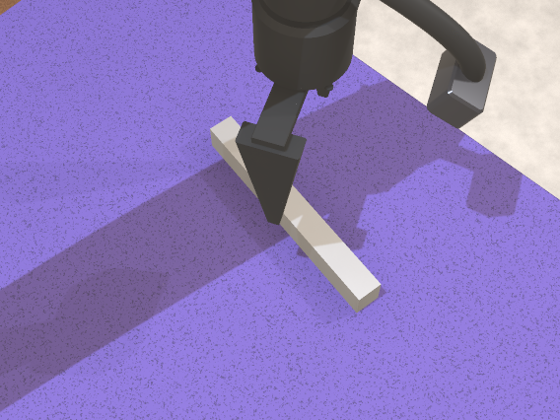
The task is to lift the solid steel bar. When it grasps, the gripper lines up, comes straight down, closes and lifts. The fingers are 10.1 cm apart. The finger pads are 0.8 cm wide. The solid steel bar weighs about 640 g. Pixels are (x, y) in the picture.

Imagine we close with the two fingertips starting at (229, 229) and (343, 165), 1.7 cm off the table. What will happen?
It's held firmly, and lifts cleanly.
